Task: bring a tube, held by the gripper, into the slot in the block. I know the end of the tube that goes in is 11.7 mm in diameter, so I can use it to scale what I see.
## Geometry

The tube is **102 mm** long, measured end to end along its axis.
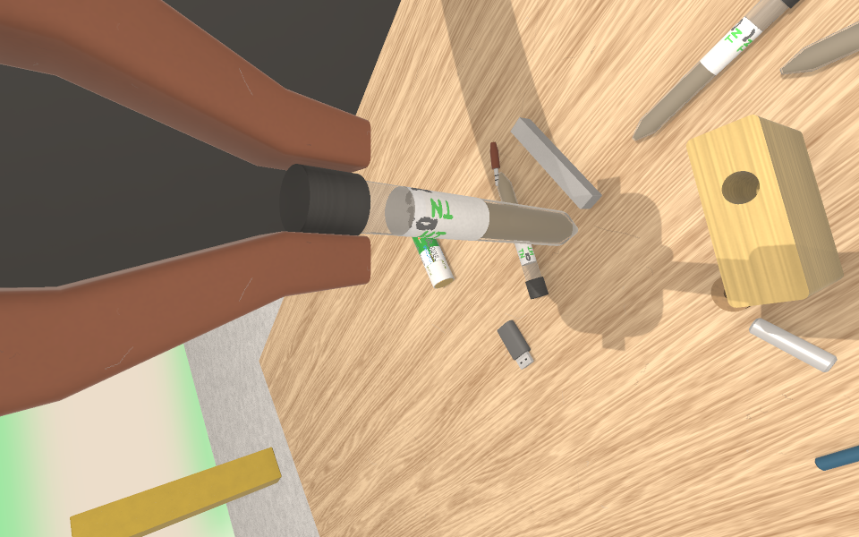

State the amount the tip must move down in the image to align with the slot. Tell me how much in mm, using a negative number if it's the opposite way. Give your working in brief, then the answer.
Tip at (574, 230), slot at (740, 187)
Gap along the axis ≈ 79.9 mm
Pushed straight in, it lands at (674, 222)
Its miss has a component of 33.0 px down in the image
Scale that way ≈ 2.34 px/mm
Offset = 33.0 / 2.34 = 14.1 mm
=> -14.1

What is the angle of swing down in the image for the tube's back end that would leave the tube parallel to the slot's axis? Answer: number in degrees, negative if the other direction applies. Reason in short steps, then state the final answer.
Tip at (574, 230)
50 mm back along its center line: (474, 219)
If it were straight, that would be at (471, 238)
The difference has a component of 18.7 px up in the image
At about 3.65 px/mm, that's 18.7 / 3.65 = 5.1 mm
Its back end leans asin(5.1 / 50) = 6° that way, so its tip points down in the image
=> 6

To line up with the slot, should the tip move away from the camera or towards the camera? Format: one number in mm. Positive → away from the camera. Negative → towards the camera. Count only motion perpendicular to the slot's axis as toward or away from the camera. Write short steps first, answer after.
Tip at (574, 230), slot at (740, 187)
Gap along the axis ≈ 79.9 mm
Pushed straight in, it lands at (674, 222)
Its miss has a component of 64.0 px away from the camera
Scale that way ≈ 2.54 px/mm
Offset = 64.0 / 2.54 = 25.2 mm
=> -25.2

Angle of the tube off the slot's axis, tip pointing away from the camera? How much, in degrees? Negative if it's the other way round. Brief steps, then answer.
If it were straight, the tube would be seen about 33° from end-on
It's seen about 32° from end-on
Its back end leans 33 - 32 = 1° towards the camera, so its tip points away from the camera
=> 1

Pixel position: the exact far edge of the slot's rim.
(721, 188)

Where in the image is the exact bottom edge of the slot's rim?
(739, 204)

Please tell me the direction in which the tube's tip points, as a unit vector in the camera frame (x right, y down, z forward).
[0.75, 0.00, 0.66]
